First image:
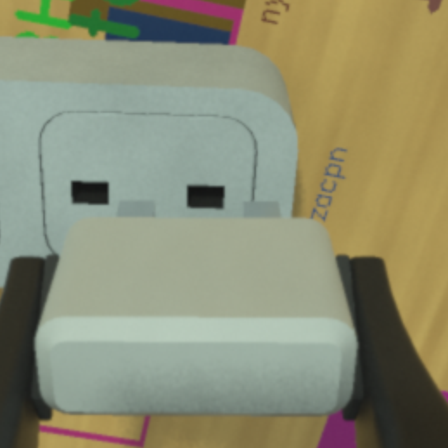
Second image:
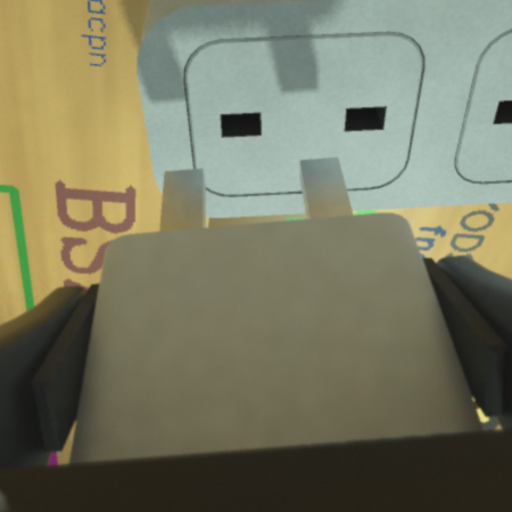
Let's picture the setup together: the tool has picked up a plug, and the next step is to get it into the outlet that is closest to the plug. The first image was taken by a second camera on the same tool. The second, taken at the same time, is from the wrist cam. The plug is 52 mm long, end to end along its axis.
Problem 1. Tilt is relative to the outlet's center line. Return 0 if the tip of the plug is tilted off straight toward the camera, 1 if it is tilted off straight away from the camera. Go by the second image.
0
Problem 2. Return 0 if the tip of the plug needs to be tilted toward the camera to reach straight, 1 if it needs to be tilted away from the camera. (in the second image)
1
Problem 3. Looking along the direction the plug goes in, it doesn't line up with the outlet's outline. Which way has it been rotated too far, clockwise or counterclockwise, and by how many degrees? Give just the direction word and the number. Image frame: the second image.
counterclockwise 2
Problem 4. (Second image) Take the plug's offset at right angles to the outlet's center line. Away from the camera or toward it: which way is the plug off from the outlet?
away
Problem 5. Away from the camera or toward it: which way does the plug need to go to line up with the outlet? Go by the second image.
toward
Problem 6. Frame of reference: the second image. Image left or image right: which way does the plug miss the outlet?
Image left
